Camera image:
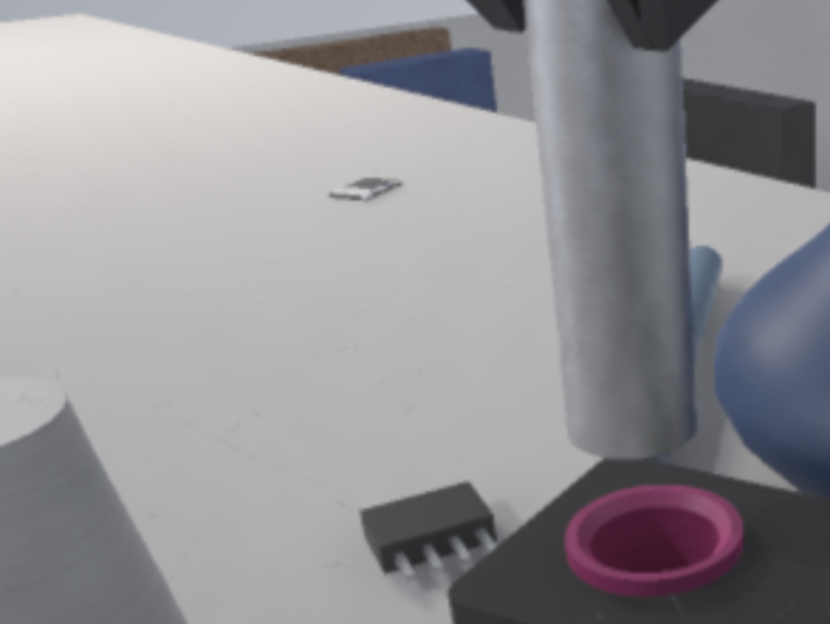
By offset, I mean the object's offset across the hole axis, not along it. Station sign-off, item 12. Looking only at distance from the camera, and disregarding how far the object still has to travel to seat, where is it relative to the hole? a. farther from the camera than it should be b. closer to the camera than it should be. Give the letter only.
b

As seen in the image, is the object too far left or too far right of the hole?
Too far left

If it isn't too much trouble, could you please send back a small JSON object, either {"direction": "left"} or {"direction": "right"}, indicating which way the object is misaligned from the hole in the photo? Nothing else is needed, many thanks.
{"direction": "left"}
